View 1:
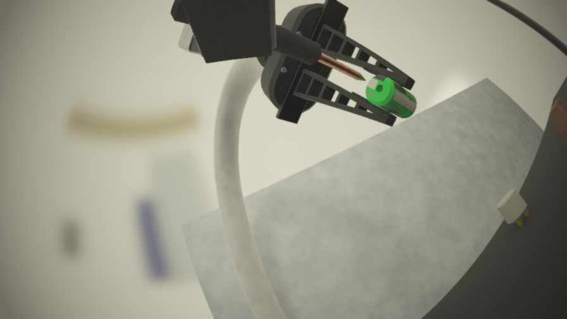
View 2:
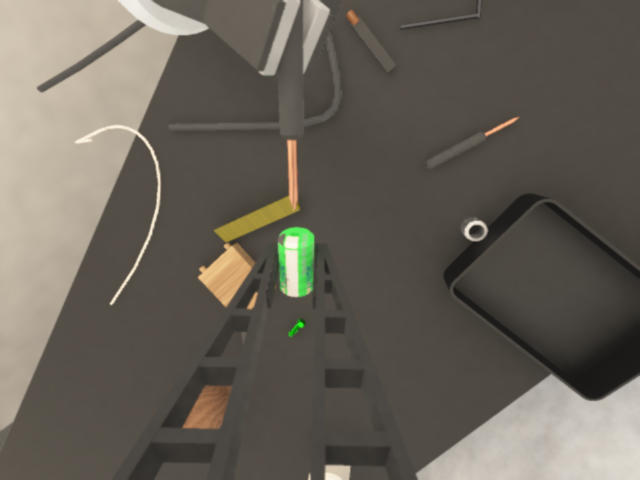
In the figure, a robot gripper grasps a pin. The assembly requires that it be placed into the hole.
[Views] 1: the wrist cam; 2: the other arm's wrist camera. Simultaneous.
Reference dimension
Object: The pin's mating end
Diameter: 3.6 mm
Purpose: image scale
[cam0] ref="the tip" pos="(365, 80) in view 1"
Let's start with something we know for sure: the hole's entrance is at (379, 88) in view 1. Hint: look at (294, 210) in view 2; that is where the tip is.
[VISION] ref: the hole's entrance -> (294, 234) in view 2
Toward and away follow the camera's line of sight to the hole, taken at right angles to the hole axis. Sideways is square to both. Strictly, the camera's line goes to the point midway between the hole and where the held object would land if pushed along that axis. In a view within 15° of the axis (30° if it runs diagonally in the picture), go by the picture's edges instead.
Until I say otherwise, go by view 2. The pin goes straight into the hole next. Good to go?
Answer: Yes. It's lined up and straight, so push it straight in.
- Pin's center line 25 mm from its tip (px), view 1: (324, 59)
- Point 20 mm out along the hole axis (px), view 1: (352, 73)
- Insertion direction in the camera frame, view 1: [0.84, 0.12, 0.52]
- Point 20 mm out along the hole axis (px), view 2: (293, 189)
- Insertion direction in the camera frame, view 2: [-0.01, 0.89, 0.46]
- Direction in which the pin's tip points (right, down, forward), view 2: [-0.01, 0.89, 0.46]
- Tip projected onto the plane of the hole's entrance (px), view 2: (294, 234)
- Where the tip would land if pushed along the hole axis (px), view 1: (379, 88)
